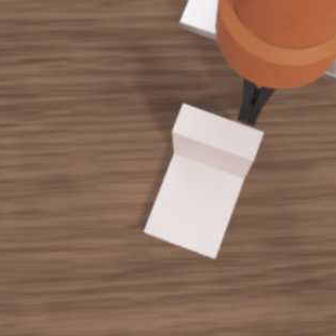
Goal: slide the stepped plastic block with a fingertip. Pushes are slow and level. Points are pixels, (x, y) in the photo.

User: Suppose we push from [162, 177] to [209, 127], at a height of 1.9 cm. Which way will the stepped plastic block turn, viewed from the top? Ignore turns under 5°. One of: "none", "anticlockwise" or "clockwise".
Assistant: clockwise
